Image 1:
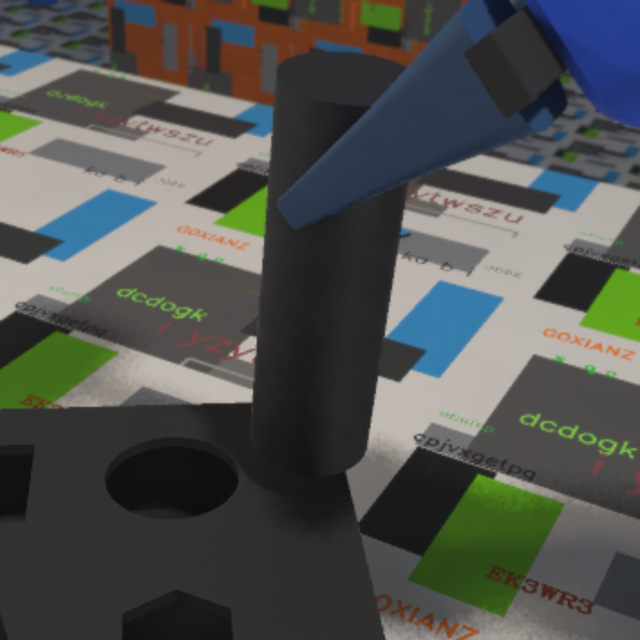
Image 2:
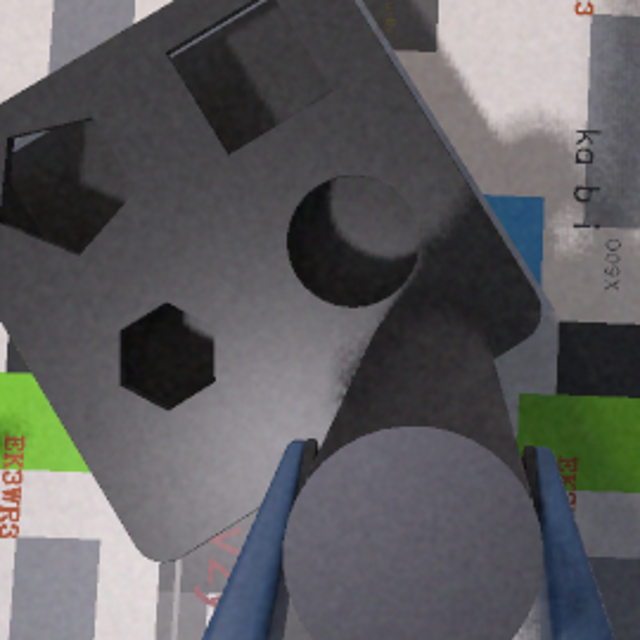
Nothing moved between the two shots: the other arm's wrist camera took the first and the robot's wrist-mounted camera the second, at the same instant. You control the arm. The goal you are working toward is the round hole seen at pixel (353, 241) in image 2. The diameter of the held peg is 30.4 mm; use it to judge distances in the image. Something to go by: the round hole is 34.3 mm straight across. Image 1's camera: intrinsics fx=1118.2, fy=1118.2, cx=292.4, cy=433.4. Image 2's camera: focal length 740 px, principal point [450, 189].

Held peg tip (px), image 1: [308, 438]
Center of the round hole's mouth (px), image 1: [172, 476]
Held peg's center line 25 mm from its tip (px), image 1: [318, 357]
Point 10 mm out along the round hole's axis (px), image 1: [171, 445]
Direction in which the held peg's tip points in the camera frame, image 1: [-0.08, 0.79, 0.61]
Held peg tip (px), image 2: [429, 361]
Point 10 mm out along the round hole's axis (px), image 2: [349, 242]
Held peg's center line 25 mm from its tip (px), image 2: [427, 389]
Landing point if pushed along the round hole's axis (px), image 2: [429, 353]
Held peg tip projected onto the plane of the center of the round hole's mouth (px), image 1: [306, 468]
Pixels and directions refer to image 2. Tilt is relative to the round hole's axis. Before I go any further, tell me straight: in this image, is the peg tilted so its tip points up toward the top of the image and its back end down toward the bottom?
Yes
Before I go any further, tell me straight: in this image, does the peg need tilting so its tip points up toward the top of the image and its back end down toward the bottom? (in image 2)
No
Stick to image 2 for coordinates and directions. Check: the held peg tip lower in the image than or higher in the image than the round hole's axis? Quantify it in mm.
29.0 mm lower
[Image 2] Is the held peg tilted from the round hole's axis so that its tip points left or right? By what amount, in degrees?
1 deg right
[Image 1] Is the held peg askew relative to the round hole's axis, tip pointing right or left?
Left
